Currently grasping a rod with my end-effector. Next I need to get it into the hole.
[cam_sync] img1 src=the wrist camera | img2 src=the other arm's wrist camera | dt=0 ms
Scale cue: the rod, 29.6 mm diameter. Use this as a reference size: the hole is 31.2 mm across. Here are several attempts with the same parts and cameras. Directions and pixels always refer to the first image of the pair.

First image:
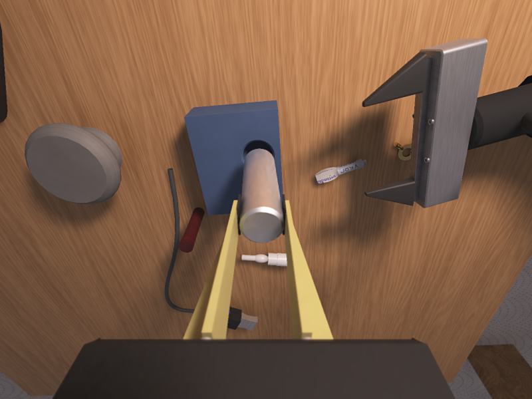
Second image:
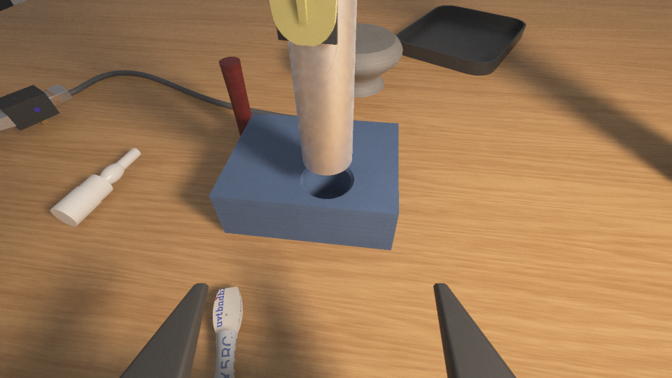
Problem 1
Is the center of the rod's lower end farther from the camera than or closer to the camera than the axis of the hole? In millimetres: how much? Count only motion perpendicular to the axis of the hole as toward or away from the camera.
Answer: 1.4 mm closer
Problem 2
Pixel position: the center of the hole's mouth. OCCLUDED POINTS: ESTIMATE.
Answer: (257, 156)
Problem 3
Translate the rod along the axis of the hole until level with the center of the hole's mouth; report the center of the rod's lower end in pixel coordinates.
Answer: (259, 154)
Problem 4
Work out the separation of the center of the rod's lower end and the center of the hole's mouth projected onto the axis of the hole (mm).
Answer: 18.3

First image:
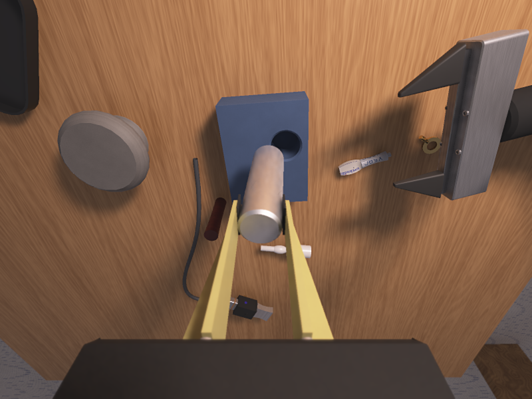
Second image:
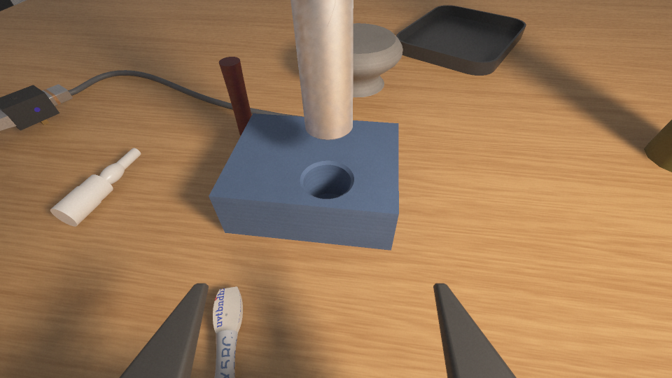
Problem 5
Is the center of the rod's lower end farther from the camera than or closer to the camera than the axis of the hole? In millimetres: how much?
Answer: 0.8 mm farther
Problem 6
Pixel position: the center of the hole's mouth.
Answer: (285, 146)
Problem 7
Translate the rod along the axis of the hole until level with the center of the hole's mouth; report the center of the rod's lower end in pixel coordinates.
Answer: (268, 147)
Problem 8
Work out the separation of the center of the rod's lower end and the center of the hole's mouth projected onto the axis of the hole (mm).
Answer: 27.1

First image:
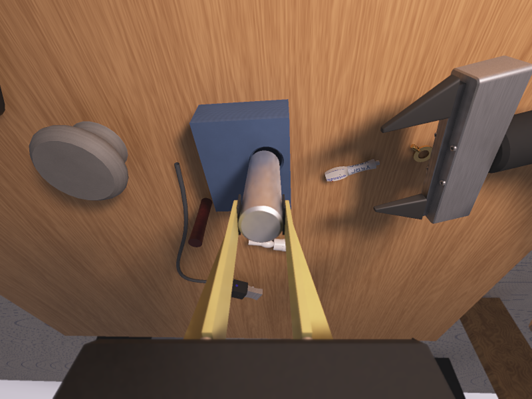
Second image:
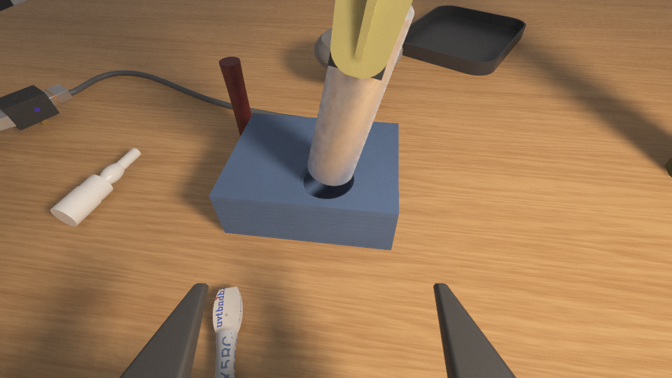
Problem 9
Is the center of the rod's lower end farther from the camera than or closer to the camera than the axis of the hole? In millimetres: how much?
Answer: 1.4 mm closer
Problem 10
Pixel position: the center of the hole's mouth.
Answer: (266, 161)
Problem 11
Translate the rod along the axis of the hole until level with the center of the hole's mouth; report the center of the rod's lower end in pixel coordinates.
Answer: (264, 160)
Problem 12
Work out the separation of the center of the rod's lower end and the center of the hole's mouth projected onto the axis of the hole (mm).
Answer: 6.7
